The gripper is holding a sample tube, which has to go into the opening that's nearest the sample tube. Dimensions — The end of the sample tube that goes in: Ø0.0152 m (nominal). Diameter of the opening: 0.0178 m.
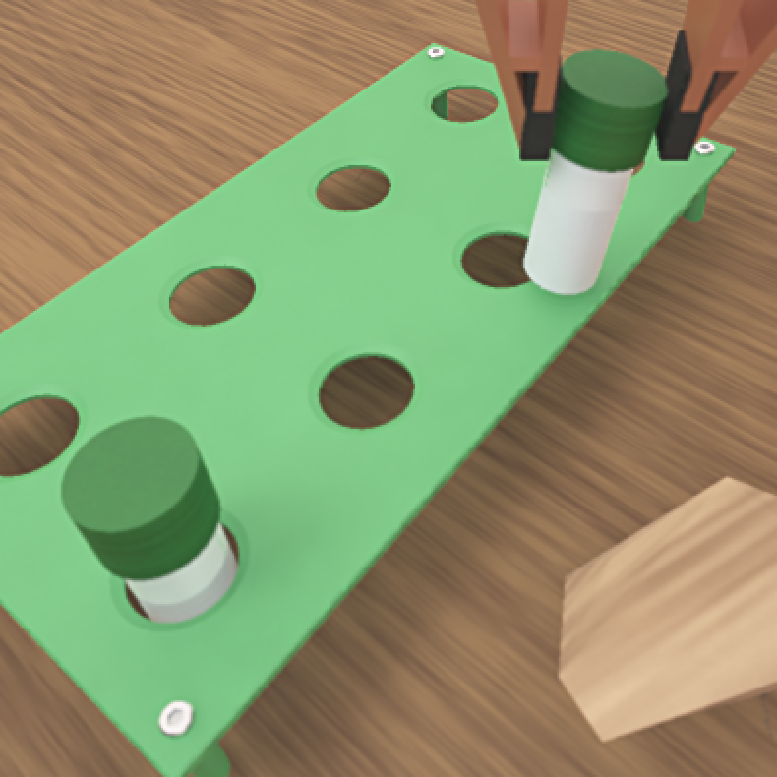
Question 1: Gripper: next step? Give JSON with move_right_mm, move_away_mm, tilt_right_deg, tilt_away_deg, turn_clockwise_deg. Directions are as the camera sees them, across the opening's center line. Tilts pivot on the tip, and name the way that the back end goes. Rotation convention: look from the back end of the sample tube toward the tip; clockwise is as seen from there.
{"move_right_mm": -11.8, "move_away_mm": 6.1, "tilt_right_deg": -10, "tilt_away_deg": -1, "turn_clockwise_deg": 0}

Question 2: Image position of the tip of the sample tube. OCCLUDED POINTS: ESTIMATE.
[559, 271]

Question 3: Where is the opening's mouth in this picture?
[502, 255]

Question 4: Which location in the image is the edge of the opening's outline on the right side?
[545, 255]

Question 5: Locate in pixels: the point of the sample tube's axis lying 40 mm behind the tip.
[607, 104]

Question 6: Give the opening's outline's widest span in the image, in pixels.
84 px

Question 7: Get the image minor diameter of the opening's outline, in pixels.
57 px

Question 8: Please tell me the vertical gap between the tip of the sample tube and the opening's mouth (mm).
1 mm

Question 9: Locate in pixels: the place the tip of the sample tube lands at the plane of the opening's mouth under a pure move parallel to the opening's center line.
[559, 275]
